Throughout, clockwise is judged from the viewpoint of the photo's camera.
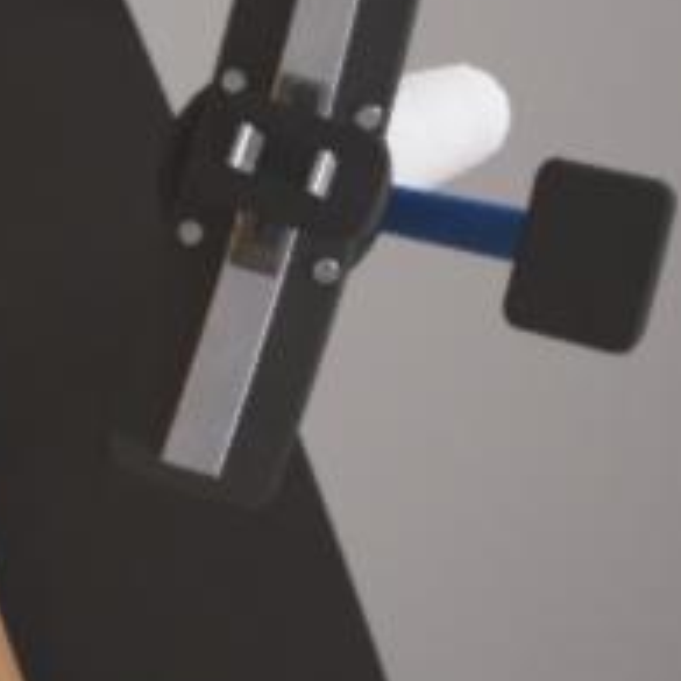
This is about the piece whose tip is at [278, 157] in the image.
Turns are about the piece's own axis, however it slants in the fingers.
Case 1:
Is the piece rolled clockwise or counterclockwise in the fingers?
clockwise
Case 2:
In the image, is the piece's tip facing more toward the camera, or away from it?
toward
